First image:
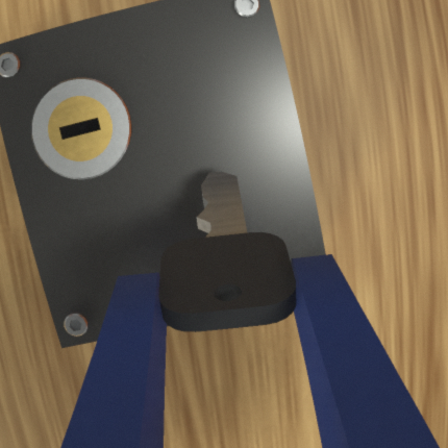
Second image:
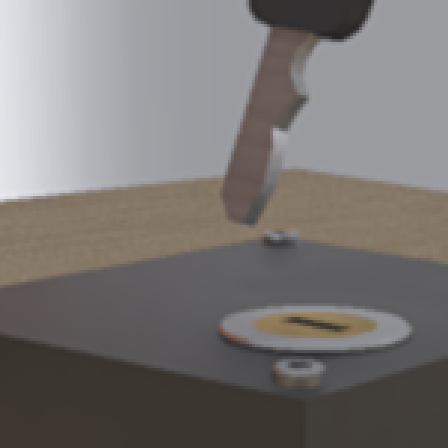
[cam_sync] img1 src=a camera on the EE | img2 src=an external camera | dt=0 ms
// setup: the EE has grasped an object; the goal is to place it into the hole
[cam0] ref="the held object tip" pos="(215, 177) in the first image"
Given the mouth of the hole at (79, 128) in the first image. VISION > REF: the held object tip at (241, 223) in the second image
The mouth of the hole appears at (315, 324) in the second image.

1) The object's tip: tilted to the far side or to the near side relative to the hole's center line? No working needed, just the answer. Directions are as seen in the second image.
Near side
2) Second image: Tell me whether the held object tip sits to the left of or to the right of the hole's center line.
Left
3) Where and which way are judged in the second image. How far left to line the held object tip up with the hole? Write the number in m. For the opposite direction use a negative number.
-0.0092
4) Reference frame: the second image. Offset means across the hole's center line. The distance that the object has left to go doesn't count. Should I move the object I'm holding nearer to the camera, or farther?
I should move it nearer.
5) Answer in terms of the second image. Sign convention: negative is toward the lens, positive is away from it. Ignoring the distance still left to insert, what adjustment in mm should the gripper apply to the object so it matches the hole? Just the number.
-29.8
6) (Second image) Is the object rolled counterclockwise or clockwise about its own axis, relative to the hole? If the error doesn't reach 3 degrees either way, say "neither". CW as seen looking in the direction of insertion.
Clockwise
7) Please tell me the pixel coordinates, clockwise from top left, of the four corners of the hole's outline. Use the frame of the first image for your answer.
(59, 127), (98, 117), (101, 129), (62, 139)
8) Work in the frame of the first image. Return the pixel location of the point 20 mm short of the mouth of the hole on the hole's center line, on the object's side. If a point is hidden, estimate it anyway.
(61, 129)
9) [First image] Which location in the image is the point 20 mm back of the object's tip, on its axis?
(220, 225)
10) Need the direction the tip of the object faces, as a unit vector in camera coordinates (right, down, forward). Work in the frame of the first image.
[0.01, -0.48, 0.88]
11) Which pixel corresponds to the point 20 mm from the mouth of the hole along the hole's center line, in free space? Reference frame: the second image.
(317, 156)
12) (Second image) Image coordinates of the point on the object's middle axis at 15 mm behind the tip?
(274, 115)
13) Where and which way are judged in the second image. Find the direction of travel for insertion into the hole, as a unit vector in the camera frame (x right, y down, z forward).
[-0.04, 0.97, 0.23]
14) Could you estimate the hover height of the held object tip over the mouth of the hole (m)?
0.0070 m
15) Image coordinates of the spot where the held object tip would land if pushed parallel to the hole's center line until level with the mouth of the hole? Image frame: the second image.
(241, 275)
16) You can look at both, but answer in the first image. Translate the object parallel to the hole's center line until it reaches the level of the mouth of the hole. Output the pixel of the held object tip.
(213, 174)
